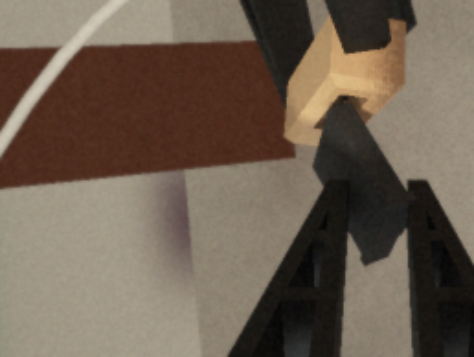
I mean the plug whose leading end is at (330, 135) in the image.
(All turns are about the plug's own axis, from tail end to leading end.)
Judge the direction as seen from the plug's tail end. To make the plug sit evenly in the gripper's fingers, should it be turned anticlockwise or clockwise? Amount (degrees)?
14° anticlockwise
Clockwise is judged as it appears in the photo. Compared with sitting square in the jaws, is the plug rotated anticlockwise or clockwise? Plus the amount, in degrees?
14° clockwise
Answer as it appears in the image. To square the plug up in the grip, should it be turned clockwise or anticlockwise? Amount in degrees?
14° anticlockwise
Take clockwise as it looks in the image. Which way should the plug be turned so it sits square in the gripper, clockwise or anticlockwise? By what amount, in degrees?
14° anticlockwise
